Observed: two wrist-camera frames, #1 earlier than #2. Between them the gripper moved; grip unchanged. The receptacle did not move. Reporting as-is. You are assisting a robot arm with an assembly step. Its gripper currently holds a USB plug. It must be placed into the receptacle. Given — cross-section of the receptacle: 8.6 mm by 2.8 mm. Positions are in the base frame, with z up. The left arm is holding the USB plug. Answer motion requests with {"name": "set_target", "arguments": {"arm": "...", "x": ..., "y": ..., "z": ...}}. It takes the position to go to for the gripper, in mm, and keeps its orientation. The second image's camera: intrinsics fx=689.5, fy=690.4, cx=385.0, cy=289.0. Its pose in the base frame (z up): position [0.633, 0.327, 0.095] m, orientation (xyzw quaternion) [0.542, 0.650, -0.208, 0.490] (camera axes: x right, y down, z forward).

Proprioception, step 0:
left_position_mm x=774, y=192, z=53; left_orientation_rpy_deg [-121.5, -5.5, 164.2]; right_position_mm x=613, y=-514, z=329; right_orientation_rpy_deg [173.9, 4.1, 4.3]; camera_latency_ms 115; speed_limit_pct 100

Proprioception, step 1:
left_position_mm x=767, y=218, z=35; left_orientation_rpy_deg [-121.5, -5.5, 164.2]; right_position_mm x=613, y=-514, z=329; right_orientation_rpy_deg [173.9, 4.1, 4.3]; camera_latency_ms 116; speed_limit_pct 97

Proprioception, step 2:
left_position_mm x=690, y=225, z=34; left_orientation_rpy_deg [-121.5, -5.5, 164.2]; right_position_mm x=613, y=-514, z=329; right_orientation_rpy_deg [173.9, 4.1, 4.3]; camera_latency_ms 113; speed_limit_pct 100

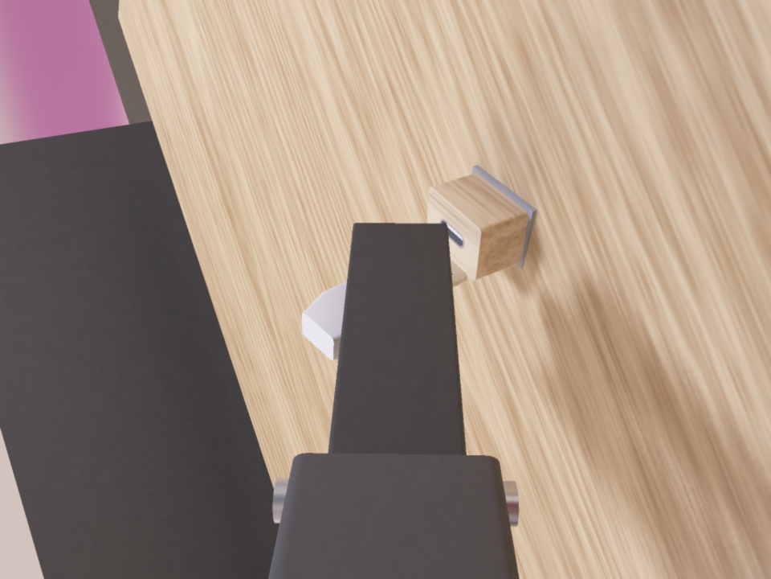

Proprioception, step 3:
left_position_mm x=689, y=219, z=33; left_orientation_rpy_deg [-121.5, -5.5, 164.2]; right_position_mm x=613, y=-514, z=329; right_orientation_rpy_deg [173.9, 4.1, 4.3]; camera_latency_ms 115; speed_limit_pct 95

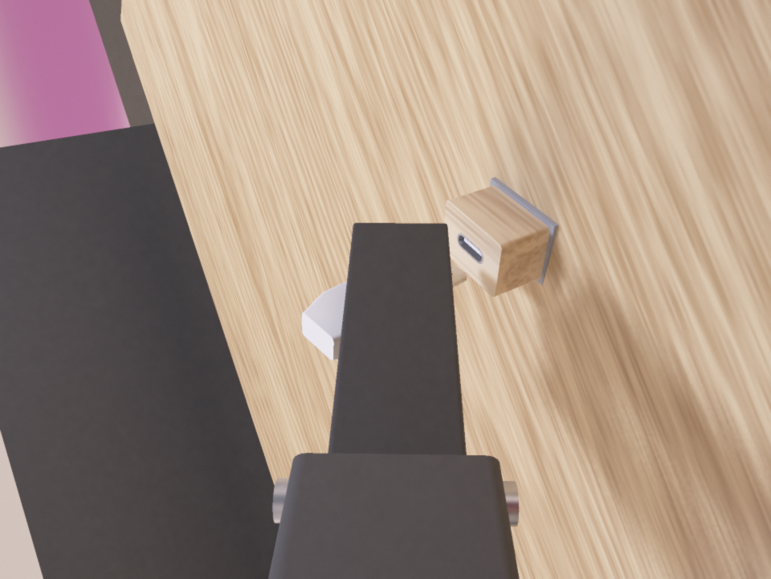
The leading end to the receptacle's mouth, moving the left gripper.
{"name": "set_target", "arguments": {"arm": "left", "x": 688, "y": 215, "z": 26}}
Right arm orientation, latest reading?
[173.9, 4.1, 4.3]
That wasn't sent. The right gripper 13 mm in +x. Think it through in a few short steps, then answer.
Now at x=613, y=-514, z=329
Move by x=13, y=0, z=0
x: 613 + 13 = 626
y: -514 + 0 = -514
z: 329 + 0 = 329
Final answer: {"name": "set_target", "arguments": {"arm": "right", "x": 626, "y": -514, "z": 329}}
